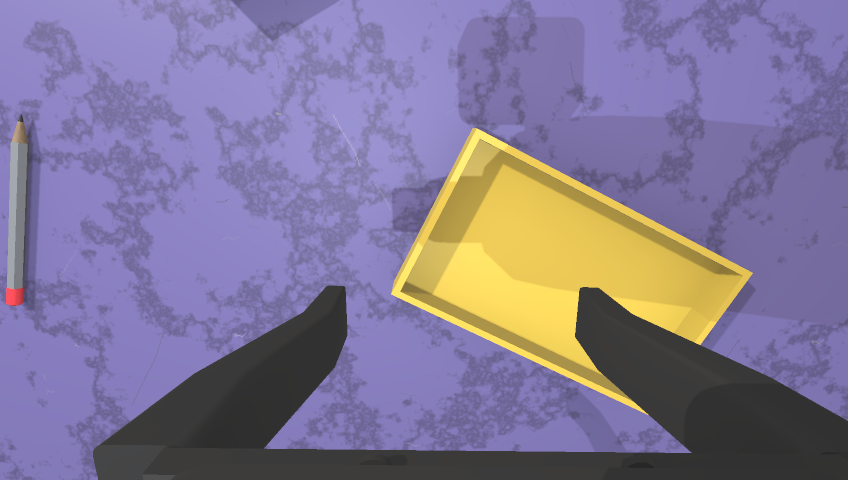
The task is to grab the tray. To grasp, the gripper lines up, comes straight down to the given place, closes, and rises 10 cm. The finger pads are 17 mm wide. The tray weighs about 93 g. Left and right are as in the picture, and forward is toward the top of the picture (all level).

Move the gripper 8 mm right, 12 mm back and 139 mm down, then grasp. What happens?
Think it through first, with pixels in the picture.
Open fingertips: [401, 236] and [516, 236]
Their height above the table: 7 mm
Way in: clear.
The fingers overlap it by 16 mm from their tips.
Width at the pads: 11 mm
Once gripped, the pads press on it head-on.
Weight: about 93 g
Center of mass: [562, 274], 90 mm horizontally from the middle of where it's gripped
The pads can hold that.
Answer: It's held firmly, and lifts cleanly.
